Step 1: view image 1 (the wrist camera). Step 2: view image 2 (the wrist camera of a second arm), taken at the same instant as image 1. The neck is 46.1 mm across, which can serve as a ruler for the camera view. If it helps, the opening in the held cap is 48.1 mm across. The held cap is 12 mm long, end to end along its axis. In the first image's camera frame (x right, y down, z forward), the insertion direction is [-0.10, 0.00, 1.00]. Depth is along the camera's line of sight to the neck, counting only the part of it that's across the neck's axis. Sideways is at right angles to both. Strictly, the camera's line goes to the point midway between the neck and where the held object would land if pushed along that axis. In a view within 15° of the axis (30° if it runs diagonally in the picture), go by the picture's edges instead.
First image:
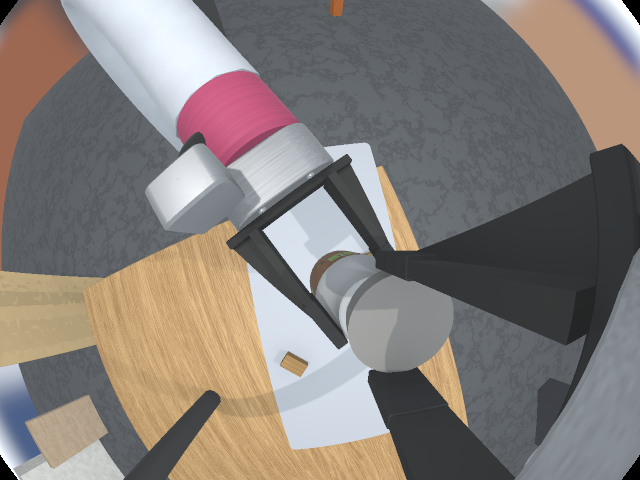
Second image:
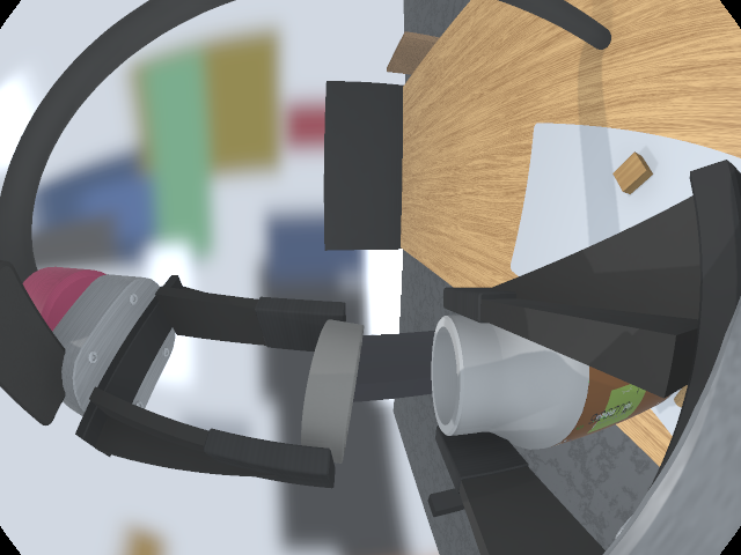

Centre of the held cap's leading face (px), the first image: (396,316)
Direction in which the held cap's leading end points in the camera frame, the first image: [0.02, -0.09, 1.00]
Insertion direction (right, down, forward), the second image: [1.00, 0.00, -0.02]
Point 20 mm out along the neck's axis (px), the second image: (390,377)
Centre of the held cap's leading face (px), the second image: (353,394)
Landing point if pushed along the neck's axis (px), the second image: (445,392)
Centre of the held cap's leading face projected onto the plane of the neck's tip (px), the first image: (375,300)

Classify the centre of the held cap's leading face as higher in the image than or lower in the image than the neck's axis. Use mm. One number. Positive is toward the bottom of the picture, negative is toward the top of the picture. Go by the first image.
-7.4

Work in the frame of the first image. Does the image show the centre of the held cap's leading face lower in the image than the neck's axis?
No

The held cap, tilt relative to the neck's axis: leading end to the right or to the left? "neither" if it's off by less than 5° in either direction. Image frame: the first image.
Right
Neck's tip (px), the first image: (375,312)
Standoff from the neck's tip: 33.1 mm

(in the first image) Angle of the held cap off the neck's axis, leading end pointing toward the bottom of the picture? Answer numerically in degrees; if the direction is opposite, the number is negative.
-5

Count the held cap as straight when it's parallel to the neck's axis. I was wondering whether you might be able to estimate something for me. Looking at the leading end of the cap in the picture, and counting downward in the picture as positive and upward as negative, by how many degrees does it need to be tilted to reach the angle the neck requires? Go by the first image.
+5°
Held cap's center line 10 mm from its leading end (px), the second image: (325,389)
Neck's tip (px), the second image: (442,375)
